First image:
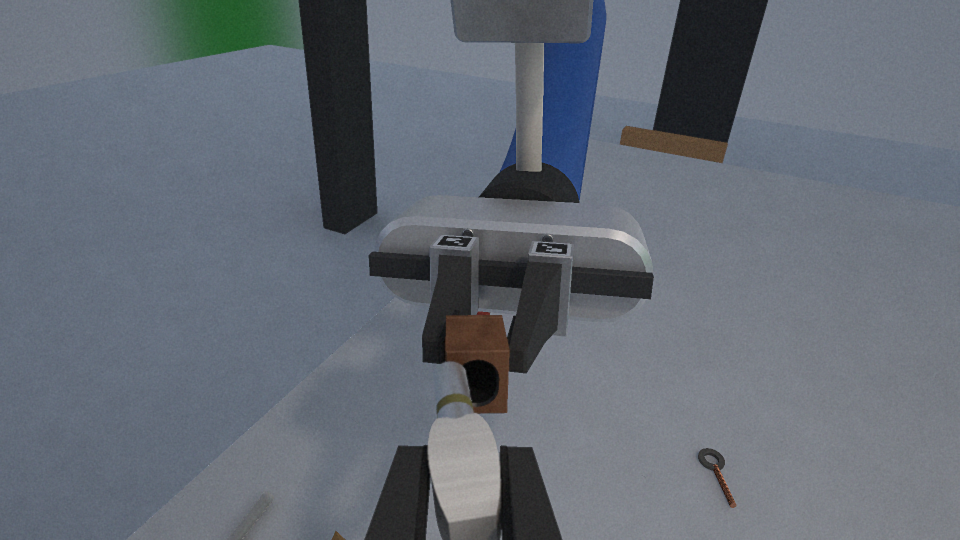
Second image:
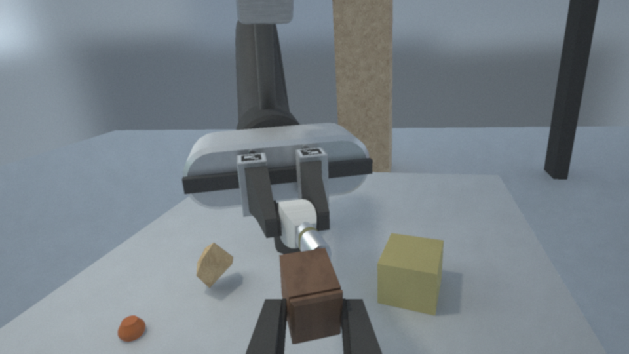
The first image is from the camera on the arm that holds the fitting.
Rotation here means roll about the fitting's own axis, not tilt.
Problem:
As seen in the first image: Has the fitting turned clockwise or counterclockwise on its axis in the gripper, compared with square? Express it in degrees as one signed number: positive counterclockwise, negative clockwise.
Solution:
4
